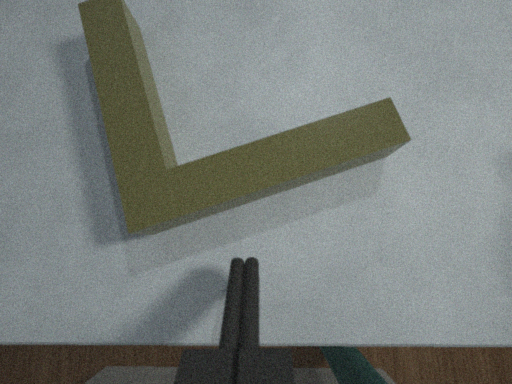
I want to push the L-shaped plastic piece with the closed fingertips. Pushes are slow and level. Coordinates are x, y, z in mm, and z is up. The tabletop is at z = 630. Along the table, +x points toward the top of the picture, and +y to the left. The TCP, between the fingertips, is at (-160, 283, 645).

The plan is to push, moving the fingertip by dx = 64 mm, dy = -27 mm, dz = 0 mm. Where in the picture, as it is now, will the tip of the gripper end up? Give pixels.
(292, 152)

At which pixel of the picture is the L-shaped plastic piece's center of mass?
(202, 134)

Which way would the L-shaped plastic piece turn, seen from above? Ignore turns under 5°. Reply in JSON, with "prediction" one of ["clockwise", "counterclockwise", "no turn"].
{"prediction": "counterclockwise"}
